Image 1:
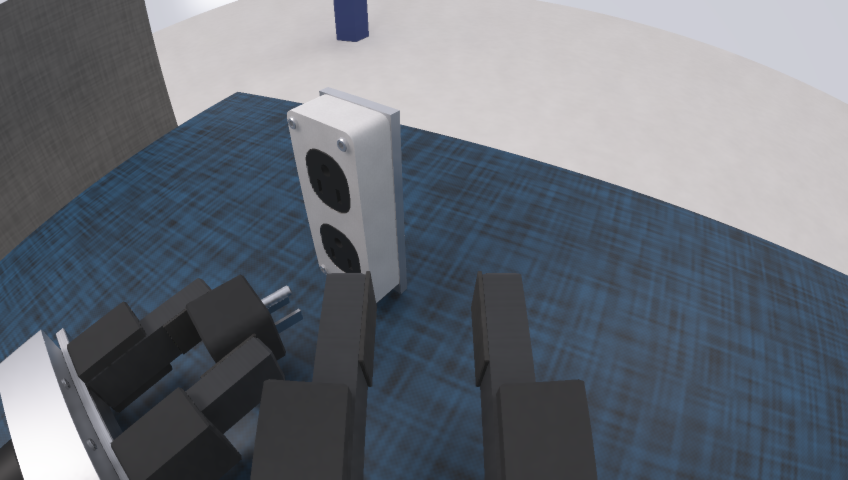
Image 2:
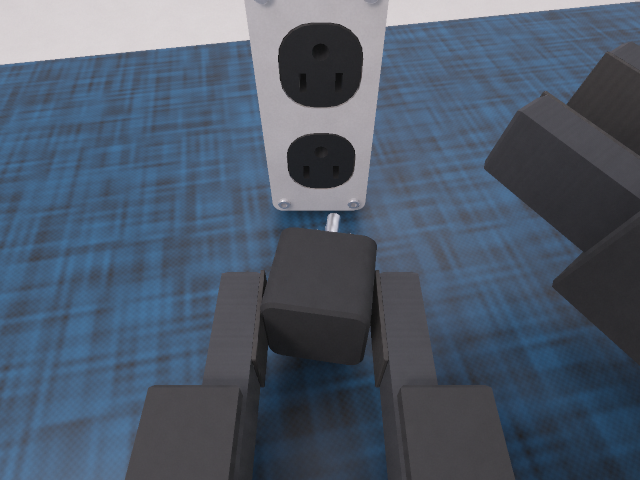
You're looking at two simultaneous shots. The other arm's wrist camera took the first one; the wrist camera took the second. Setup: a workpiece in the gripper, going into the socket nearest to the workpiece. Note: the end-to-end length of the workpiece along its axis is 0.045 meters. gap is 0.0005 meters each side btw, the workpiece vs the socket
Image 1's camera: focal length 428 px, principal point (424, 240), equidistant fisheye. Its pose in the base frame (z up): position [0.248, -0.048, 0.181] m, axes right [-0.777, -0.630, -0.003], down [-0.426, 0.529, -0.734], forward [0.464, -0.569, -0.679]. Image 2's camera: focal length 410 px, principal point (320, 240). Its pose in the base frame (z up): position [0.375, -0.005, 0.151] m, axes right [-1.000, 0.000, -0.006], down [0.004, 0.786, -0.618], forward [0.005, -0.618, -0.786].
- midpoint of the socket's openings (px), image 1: (339, 251)
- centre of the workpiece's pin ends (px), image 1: (292, 298)
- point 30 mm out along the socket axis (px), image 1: (293, 286)
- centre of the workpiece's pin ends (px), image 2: (333, 227)
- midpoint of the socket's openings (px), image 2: (321, 163)
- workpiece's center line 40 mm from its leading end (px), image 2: (316, 323)
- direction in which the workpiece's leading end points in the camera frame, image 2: [0.15, -0.76, 0.63]
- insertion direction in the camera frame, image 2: [0.00, -0.79, 0.62]
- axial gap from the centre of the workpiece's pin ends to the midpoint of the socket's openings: 35 mm
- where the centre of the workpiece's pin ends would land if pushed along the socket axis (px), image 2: (332, 164)
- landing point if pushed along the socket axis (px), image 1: (346, 256)
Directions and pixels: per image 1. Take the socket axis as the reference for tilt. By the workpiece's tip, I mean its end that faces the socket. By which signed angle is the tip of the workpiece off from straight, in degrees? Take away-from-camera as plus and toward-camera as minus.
-5°
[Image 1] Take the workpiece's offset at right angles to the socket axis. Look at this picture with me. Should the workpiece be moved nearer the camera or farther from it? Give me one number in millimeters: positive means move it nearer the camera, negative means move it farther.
-3 mm
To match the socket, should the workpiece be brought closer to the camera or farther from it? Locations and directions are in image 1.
Farther
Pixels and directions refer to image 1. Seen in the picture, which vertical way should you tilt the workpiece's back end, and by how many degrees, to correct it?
Down, 7°
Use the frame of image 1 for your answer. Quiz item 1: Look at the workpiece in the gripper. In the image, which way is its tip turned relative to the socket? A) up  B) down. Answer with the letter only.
B
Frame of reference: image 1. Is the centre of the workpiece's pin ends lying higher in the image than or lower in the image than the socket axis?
lower
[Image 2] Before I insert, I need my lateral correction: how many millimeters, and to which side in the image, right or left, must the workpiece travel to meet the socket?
5 mm, left
